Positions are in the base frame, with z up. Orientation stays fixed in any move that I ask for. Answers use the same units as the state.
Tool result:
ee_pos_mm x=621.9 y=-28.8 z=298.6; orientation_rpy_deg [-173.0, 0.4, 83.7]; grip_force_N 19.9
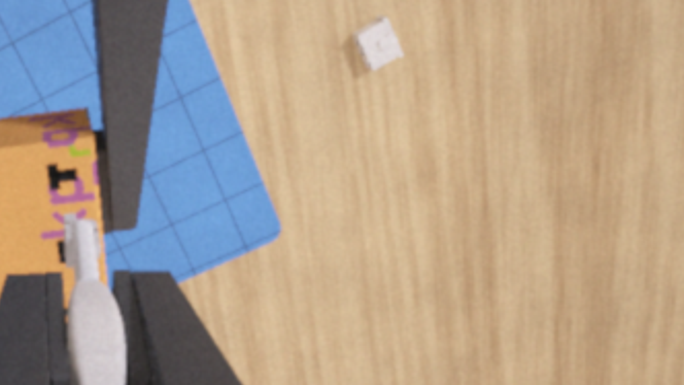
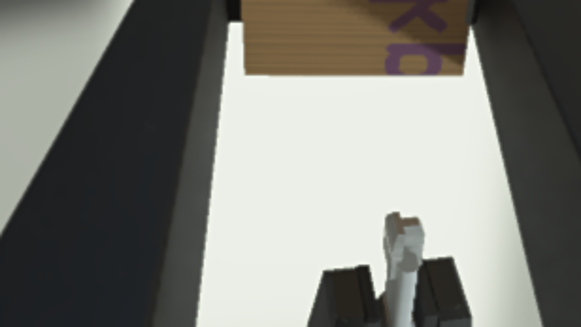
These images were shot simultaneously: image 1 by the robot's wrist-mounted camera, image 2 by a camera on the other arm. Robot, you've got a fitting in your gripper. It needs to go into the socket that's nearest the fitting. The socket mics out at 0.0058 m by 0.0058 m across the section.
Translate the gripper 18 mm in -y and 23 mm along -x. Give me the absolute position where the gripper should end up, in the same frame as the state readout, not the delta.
x=598.9 y=-46.8 z=298.6
